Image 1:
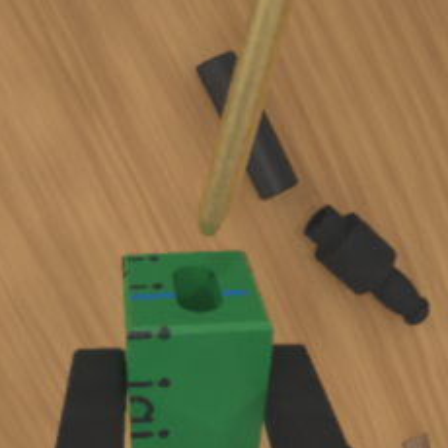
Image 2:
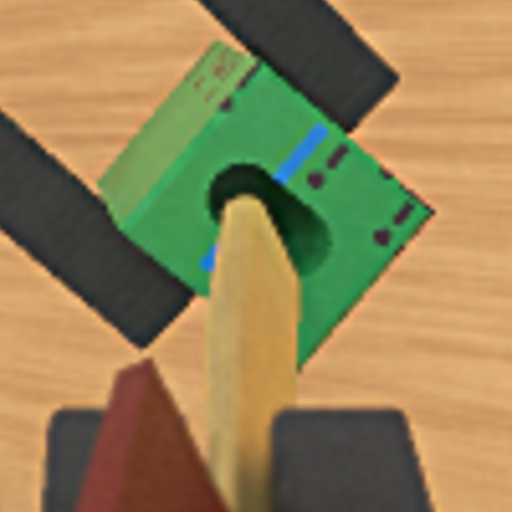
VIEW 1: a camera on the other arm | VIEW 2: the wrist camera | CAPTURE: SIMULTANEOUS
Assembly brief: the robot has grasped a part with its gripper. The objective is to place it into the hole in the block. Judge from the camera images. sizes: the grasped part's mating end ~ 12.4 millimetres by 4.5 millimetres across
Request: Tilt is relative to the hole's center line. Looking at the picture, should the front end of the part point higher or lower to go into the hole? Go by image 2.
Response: lower
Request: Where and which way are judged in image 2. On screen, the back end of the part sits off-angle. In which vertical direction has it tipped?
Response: Down
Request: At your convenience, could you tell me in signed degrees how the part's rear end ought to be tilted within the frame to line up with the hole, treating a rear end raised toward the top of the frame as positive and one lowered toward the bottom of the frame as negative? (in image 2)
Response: +7°
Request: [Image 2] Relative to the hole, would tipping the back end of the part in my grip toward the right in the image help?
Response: Yes
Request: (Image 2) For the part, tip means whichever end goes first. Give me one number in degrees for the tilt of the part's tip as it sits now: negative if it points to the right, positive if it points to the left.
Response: -10°
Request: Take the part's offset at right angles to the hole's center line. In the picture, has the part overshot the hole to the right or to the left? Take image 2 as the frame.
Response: It has overshot to the left.
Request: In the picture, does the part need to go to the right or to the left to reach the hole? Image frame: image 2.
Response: It needs to go to the right.
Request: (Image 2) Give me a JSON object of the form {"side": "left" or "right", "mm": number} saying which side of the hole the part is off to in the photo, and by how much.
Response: {"side": "left", "mm": 3}
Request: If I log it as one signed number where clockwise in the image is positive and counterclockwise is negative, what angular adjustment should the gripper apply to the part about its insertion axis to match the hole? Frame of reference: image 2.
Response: -24°
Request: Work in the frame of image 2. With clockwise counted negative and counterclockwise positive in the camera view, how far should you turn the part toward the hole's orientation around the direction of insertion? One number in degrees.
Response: +24°
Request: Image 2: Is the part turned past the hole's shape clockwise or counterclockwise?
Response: clockwise
